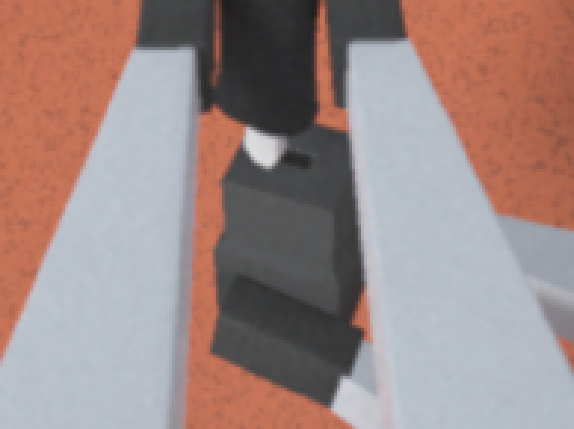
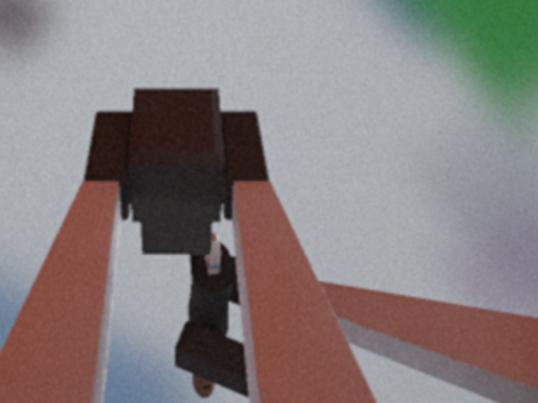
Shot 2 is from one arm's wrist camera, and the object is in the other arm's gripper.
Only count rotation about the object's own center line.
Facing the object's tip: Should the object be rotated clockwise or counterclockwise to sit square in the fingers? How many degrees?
clockwise, 31°
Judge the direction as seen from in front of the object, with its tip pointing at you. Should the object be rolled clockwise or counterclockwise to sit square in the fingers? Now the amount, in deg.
clockwise, 31°
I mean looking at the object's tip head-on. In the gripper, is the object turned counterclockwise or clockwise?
counterclockwise
